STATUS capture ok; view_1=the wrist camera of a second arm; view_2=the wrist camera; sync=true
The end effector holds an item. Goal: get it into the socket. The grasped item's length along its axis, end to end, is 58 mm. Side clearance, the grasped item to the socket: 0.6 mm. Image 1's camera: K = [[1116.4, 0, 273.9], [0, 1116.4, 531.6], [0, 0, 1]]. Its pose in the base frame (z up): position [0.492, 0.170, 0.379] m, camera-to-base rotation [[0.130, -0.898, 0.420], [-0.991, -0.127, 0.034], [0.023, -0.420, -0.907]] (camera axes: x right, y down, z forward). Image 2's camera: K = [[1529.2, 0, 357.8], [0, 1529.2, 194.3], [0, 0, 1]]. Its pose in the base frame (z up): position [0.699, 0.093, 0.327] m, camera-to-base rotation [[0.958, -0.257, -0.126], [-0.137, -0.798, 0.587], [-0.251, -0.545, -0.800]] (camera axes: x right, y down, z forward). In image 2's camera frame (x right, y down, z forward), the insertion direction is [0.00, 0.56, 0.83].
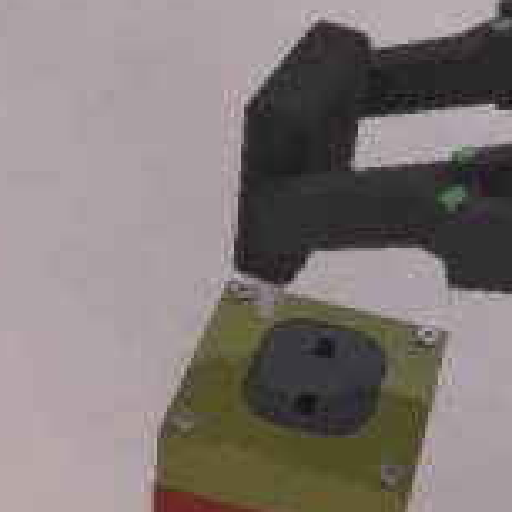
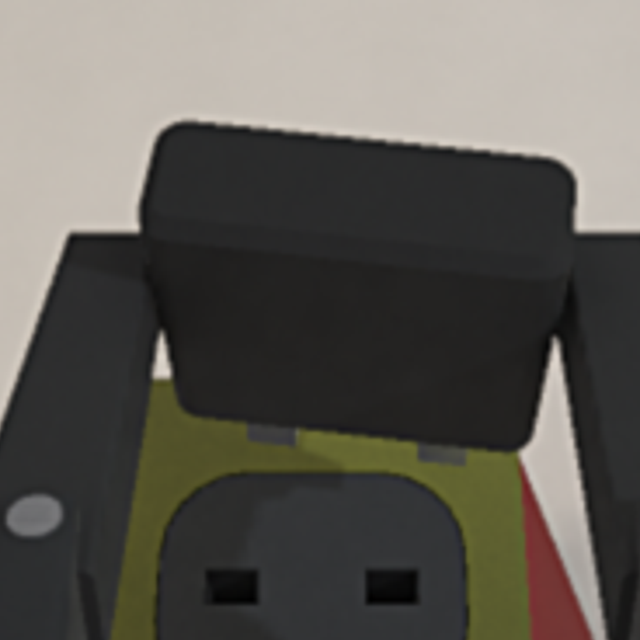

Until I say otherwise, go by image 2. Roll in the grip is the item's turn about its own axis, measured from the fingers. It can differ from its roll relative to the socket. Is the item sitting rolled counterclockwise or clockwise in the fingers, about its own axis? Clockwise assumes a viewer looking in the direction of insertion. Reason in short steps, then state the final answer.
Across its tip, its midline runs from [251, 429] to [466, 454]
Square in the fingers, that would run from [249, 441] to [466, 441]
So it's rolled about 7° clockwise
So: clockwise
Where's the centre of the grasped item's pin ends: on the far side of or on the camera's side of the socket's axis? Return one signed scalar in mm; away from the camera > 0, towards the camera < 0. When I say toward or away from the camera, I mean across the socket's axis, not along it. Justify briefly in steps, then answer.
Image 2: tip at [358, 441], socket at [312, 586]
Image 1: tip at [285, 286], socket at [315, 374]
Let g be the gap along the axis, d the offset away from image 2's camera, and s the offset to the right in image 2
s ≈ 6.8 mm
In image 2 it looks 17.8 mm out along the axis: 0.34 g + 0.94 d - 0.04 s = 17.8
In image 1 it looks 20.5 mm out along the axis: 0.74 g + 0.06 d + 0.67 s = 20.5
Solving: g = 20.6 mm, d = 11.8 mm
So: 11.8
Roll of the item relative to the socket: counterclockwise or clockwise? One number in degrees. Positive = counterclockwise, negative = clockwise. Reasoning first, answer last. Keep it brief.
Across its tip, its midline runs from [251, 429] to [466, 454]
Matched to the socket, that would run from [249, 441] to [466, 441]
So it's rolled about 7° clockwise
So: -7
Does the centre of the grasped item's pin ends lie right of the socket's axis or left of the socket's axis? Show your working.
Tip at [358, 441], socket at [312, 586]
Gap along the axis ≈ 20.7 mm
Pushed straight in, it lands at [358, 504]
Its miss has a component of 48.9 px right
Scale that way ≈ 7.18 px/mm
Offset = 48.9 / 7.18 = 6.8 mm
So: right
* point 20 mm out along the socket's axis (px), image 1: [325, 315]
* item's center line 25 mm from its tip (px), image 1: [295, 201]
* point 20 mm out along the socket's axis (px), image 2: [308, 530]
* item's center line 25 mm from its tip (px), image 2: [358, 349]
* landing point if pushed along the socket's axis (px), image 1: [277, 348]
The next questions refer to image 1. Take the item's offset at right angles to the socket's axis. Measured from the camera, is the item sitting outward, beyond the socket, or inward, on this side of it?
Outward
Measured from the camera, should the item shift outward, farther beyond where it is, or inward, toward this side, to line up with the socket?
Inward
